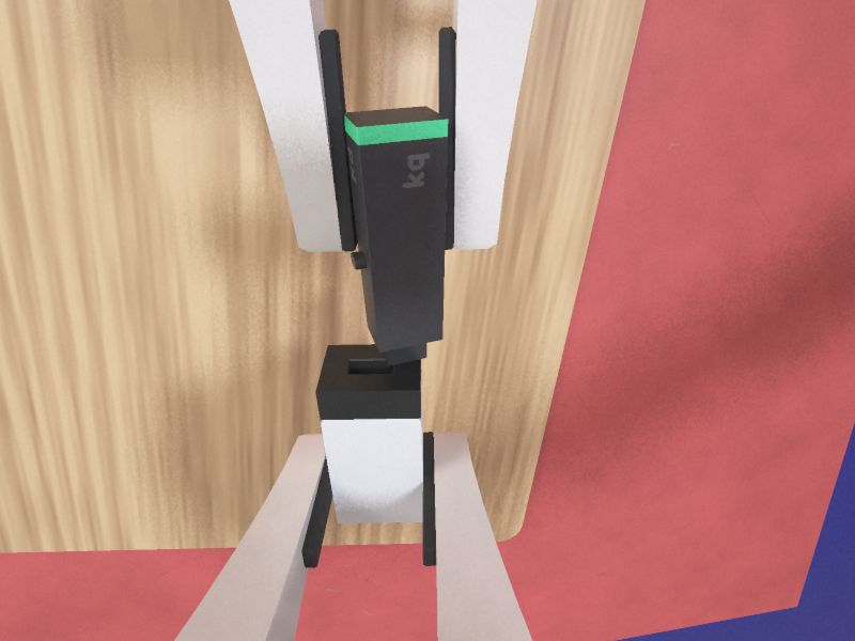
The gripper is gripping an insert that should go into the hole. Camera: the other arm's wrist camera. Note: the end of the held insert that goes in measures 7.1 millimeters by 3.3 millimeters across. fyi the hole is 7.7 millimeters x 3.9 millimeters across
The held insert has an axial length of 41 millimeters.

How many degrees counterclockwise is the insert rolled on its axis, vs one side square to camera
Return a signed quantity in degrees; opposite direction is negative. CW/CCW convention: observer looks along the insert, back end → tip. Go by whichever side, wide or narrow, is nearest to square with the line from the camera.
+15
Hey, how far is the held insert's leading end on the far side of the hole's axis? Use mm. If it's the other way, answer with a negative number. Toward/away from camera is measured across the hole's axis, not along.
+1.8
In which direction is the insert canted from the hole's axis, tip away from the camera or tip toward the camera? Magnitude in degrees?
0 degrees
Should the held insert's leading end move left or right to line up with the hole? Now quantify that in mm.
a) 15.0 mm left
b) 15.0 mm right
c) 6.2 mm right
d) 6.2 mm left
d
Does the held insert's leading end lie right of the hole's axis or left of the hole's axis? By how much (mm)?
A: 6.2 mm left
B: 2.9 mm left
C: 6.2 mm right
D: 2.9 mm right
C
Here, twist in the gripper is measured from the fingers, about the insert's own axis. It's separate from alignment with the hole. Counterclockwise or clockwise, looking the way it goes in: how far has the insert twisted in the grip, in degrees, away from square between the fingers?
counterclockwise, 18 degrees
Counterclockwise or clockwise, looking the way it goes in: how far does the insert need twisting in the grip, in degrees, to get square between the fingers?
clockwise, 18 degrees
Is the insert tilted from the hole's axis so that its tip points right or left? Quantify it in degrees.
0 degrees
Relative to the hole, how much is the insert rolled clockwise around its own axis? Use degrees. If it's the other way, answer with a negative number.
-18
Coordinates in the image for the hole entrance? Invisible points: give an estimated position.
[371, 366]
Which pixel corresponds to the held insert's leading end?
[405, 356]
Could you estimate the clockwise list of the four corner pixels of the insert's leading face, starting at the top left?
[383, 355], [421, 347], [427, 358], [388, 366]
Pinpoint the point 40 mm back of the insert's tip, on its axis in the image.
[394, 124]
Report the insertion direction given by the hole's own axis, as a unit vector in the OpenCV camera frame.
[0.02, 0.84, 0.54]
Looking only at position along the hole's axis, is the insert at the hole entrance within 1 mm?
Yes
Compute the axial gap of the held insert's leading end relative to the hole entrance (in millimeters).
0.2 mm
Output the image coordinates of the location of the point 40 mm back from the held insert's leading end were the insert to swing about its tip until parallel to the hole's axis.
[394, 124]
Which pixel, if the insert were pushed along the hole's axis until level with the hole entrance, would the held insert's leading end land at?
[405, 357]
